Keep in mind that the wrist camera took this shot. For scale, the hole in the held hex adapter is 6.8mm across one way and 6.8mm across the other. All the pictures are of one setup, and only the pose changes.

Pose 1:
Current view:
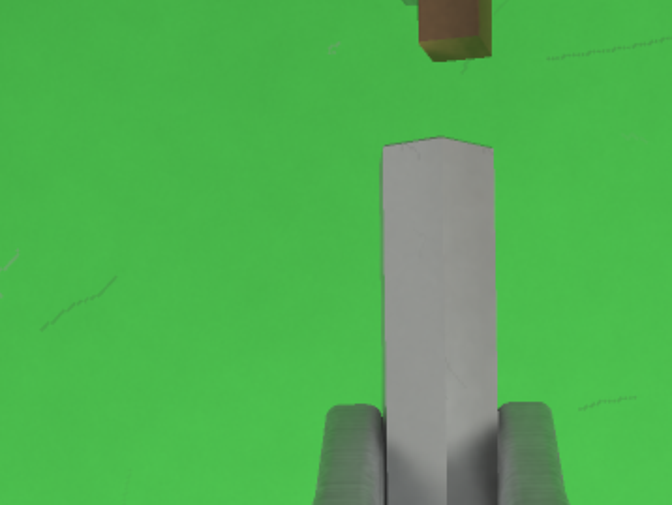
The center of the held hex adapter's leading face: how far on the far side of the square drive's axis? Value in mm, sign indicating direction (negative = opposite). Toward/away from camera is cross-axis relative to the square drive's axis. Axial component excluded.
1
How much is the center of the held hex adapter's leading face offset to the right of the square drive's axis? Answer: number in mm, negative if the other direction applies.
-2
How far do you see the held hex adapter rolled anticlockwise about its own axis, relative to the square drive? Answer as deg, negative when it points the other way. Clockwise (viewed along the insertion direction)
9
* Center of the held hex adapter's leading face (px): (435, 154)
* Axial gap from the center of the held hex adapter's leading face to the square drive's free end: 10 mm

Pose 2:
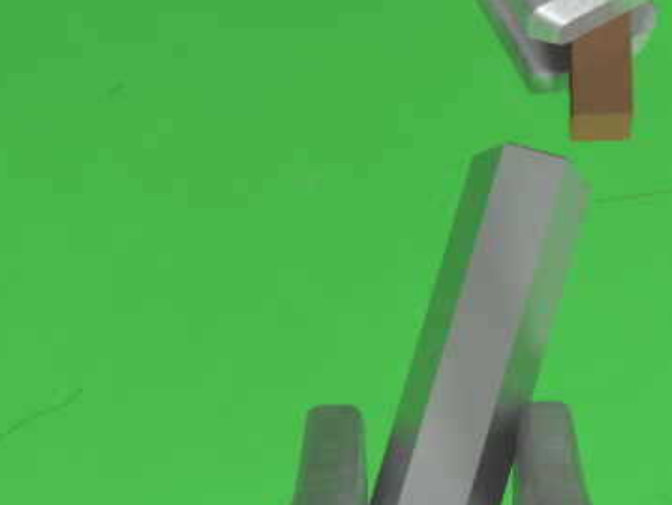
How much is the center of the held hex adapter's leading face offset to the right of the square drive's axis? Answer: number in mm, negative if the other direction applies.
-7
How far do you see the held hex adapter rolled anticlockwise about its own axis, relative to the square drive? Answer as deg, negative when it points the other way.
-4
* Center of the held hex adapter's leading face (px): (533, 169)
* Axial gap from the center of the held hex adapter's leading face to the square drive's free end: 5 mm

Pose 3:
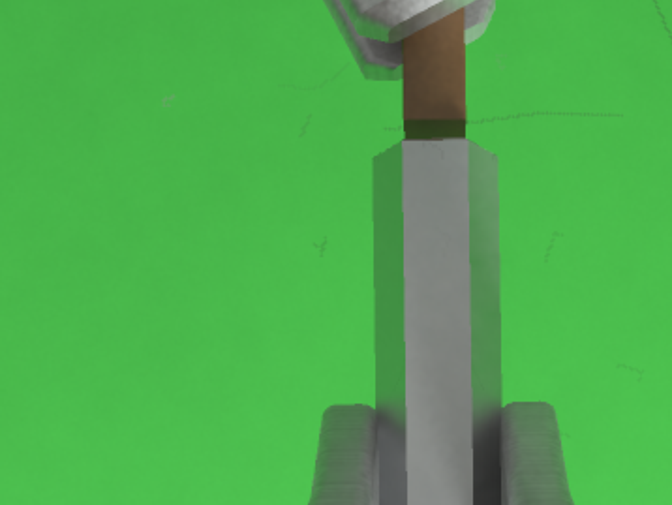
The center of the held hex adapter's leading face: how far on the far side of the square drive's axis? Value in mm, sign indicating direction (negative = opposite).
0
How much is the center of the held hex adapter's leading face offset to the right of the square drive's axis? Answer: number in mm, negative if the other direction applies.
0
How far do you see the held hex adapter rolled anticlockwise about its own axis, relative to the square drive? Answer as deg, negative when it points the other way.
0
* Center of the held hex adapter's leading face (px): (435, 154)
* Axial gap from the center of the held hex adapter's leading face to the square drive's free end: 3 mm

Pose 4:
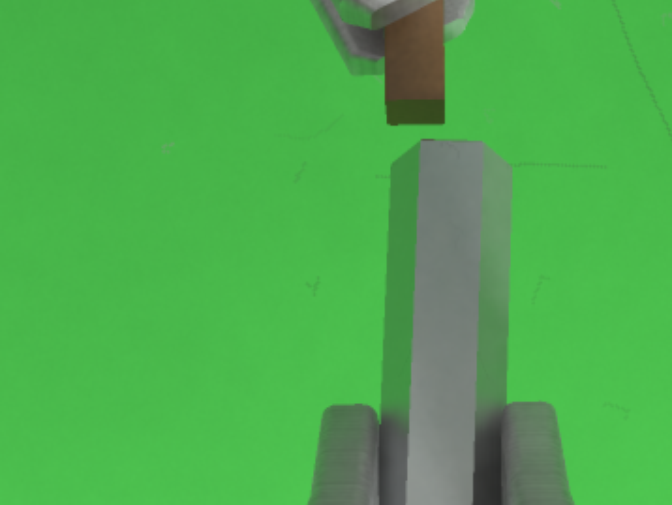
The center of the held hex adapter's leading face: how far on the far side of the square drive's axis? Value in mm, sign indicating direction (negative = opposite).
-1
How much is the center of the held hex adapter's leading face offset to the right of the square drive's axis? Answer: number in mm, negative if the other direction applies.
4
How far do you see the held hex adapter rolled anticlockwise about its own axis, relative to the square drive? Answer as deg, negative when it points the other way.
0
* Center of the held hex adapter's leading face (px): (451, 162)
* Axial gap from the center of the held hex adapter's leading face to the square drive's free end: 6 mm

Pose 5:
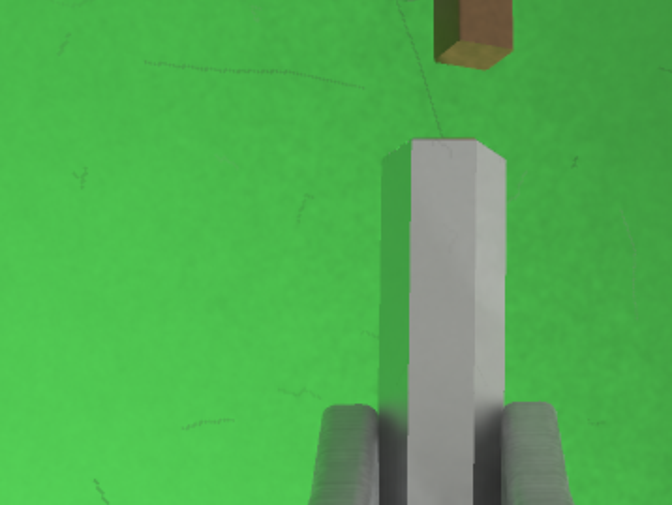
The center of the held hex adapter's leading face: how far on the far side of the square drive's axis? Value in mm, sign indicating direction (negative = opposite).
1
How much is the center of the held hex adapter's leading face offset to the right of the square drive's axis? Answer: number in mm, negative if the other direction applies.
-3
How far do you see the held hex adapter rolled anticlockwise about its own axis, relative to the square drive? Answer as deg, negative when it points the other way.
26
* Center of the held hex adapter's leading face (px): (444, 156)
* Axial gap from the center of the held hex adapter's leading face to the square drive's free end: 10 mm

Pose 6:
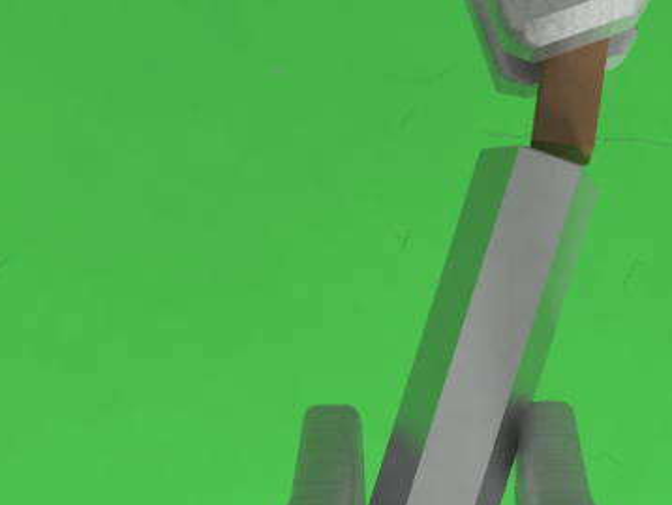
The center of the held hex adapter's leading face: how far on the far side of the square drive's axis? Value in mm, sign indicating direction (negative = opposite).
-1
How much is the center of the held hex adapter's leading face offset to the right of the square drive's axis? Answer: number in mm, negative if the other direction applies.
-2
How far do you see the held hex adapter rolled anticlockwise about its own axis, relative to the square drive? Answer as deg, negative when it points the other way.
-7
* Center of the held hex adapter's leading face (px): (541, 168)
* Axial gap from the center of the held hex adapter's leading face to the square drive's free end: 2 mm

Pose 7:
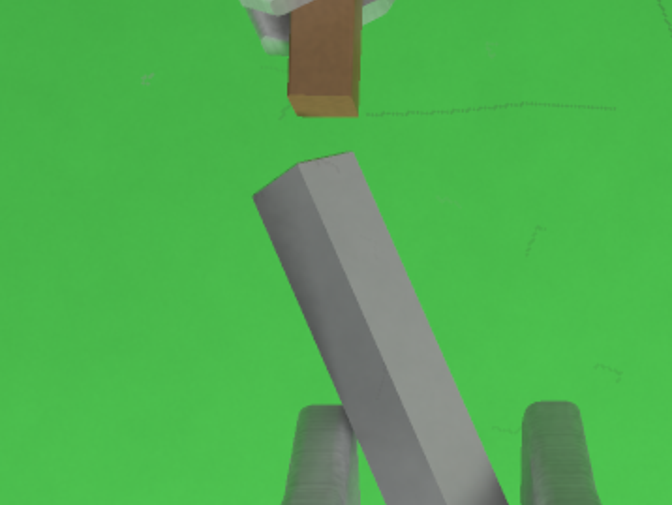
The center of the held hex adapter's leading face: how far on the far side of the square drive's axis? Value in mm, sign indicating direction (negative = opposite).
6
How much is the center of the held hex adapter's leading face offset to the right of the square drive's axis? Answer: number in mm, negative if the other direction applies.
-1
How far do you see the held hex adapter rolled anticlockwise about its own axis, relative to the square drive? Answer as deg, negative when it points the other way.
-31
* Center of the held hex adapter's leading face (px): (306, 181)
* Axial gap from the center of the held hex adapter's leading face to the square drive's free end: 6 mm

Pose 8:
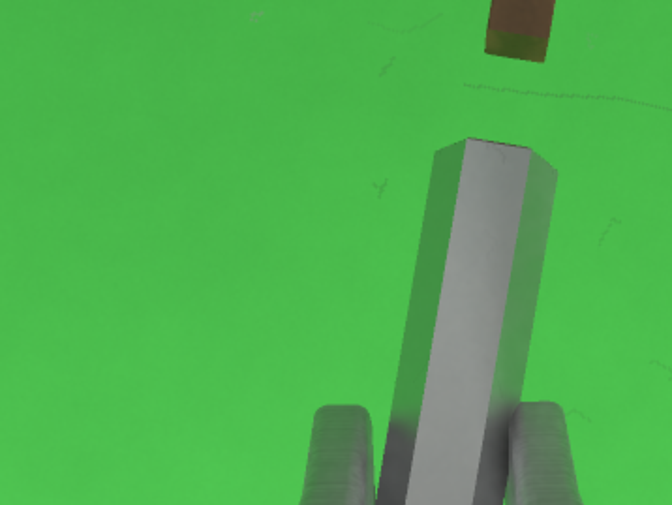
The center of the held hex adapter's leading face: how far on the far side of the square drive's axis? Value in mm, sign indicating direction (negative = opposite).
1
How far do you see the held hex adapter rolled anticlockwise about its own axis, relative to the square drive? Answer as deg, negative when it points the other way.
0
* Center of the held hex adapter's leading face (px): (497, 159)
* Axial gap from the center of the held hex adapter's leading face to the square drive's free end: 11 mm
